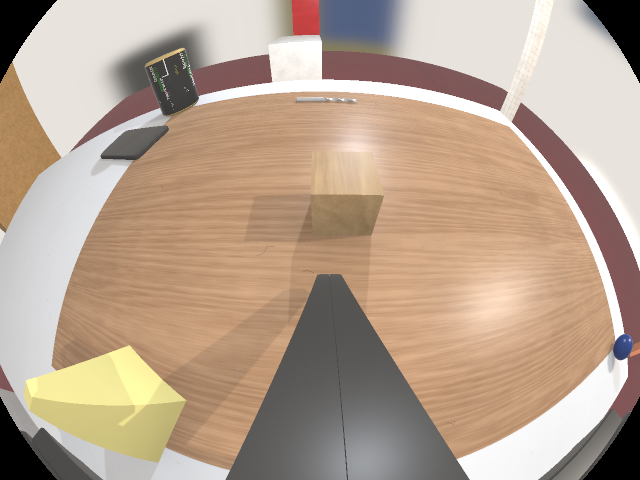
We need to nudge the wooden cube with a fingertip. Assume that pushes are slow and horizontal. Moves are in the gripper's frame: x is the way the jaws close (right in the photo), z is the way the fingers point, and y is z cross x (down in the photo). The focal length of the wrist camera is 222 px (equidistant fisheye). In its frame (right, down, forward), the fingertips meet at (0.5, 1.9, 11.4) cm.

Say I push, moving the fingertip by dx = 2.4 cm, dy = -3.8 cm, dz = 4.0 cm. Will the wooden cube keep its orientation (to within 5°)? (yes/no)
no

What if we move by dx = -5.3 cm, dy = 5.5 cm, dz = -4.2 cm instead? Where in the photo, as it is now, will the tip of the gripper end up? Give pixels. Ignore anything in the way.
(227, 400)

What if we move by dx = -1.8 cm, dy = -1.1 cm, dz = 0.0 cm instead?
(294, 256)
